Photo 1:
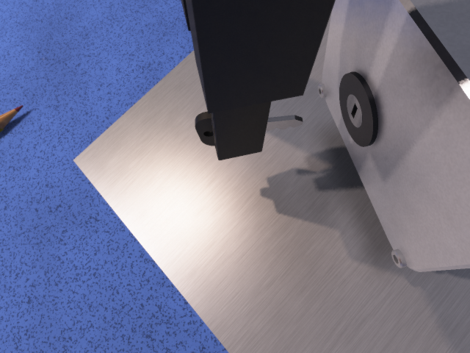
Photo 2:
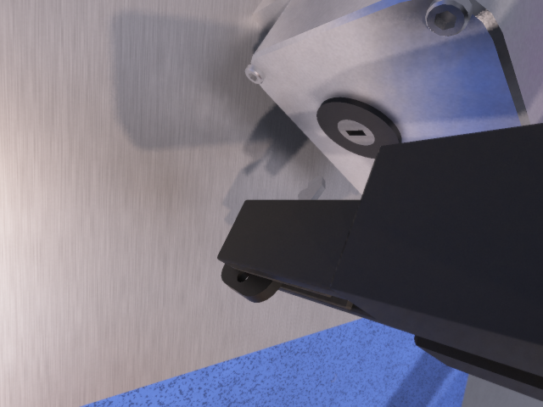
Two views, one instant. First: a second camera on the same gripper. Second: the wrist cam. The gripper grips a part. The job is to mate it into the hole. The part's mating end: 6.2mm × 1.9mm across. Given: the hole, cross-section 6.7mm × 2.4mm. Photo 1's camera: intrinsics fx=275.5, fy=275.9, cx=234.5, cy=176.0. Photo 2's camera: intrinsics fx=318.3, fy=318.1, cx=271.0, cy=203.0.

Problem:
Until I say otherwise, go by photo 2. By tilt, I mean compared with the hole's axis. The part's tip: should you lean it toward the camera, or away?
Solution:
toward

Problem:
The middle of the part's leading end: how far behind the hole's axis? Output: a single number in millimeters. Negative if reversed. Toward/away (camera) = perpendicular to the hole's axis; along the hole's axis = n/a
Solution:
-2

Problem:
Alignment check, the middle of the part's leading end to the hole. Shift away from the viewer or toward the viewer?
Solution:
Away

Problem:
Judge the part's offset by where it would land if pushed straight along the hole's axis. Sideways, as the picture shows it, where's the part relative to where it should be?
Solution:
Too far left

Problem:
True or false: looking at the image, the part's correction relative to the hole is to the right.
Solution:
True

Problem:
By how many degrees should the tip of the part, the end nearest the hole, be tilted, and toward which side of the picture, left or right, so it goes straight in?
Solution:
5° to the left
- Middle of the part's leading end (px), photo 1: (302, 121)
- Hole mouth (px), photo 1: (354, 111)
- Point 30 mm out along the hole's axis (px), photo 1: (274, 135)
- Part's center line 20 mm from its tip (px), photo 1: (248, 126)
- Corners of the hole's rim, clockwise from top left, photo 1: (355, 102), (357, 108), (353, 118), (351, 113)
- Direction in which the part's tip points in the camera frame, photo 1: [0.99, -0.09, -0.09]
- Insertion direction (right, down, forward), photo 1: [0.96, -0.28, -0.08]
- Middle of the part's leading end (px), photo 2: (321, 178)
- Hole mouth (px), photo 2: (355, 132)
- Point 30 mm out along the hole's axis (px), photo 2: (307, 216)
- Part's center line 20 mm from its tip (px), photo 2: (281, 231)
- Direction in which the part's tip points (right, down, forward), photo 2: [0.58, -0.74, 0.33]
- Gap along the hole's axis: 18 mm
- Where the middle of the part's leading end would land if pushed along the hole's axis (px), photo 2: (351, 127)
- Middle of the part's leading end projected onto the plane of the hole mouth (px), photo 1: (351, 105)

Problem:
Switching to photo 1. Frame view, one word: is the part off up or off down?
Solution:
up

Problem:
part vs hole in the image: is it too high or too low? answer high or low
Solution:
high
